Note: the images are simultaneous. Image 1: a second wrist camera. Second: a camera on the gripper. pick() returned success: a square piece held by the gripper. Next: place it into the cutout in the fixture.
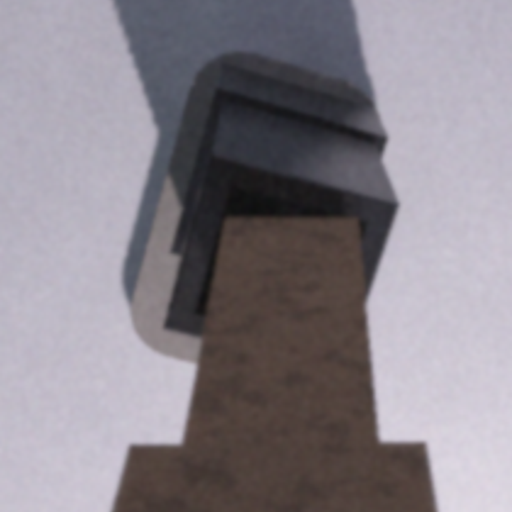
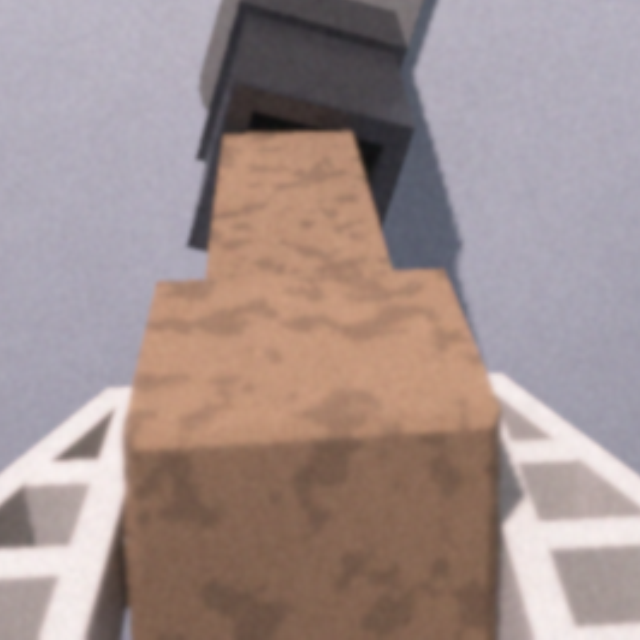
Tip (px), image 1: [292, 277]
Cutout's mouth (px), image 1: [280, 268]
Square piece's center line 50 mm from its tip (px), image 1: [284, 462]
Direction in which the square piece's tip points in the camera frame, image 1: [-0.06, -0.37, 0.93]
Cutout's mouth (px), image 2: [300, 188]
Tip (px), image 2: [288, 192]
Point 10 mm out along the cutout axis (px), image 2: [300, 214]
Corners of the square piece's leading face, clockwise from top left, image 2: [223, 134], [351, 130], [351, 249], [226, 254]
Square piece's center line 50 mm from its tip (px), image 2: [298, 329]
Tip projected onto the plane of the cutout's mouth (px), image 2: [288, 186]
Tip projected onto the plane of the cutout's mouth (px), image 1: [292, 271]

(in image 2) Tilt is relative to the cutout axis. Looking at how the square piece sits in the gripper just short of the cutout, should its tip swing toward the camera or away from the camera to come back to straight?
Its tip should swing 5° toward the camera.

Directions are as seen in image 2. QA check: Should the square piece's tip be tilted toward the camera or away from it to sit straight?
The tip should be tilted 5° toward the camera.

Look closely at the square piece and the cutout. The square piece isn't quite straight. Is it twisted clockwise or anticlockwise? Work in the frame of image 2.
anticlockwise

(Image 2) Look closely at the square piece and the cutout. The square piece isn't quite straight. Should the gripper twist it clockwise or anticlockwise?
clockwise

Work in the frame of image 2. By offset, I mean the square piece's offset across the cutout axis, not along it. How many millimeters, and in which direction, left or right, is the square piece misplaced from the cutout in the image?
2 mm, left

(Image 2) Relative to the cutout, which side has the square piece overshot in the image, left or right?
Left

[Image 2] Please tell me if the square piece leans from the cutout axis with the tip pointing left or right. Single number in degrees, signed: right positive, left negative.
-2
